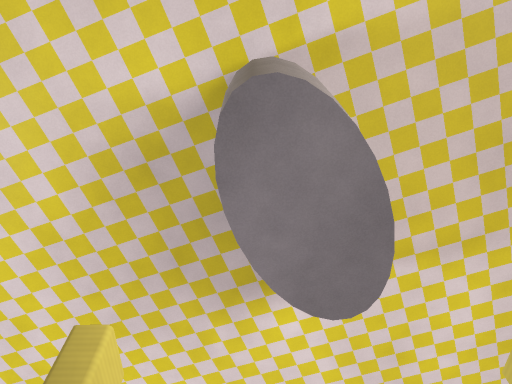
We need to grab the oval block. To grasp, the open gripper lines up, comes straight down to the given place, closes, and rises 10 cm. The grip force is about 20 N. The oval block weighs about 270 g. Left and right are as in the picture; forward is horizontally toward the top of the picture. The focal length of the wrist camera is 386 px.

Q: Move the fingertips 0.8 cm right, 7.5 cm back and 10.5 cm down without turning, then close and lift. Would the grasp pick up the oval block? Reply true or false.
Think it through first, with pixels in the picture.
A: Open fingertips: (210, 290) and (374, 289)
Their height above the table: 1.8 cm
Way in: clear.
The fingers overlap it by 2.1 cm from their tips.
They meet a corner or a slope.
That's too steep for friction to hold.
Answer: false

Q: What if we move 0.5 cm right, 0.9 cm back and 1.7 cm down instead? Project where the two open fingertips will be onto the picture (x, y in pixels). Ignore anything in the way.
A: (160, 324) and (482, 322)

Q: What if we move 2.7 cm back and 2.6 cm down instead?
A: (156, 343) and (439, 341)
